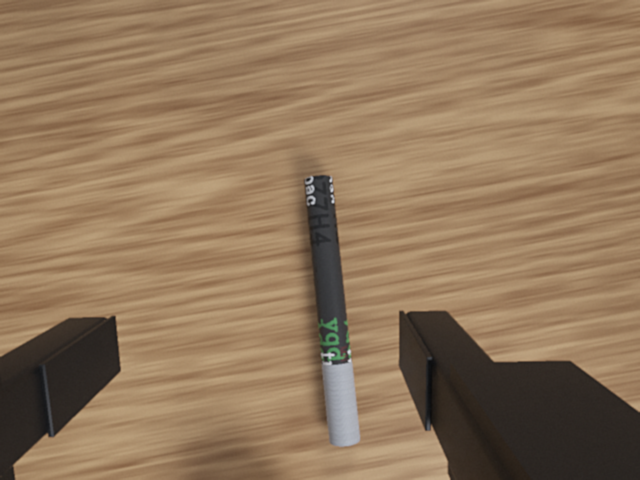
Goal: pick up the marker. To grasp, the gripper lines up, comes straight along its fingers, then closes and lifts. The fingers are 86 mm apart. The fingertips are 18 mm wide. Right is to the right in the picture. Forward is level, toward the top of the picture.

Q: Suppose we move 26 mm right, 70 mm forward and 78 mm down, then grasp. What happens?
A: The fingers miss it, and close on air.

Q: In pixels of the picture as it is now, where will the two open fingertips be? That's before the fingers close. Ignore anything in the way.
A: (250, 181) and (419, 178)

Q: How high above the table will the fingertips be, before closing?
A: 28 mm
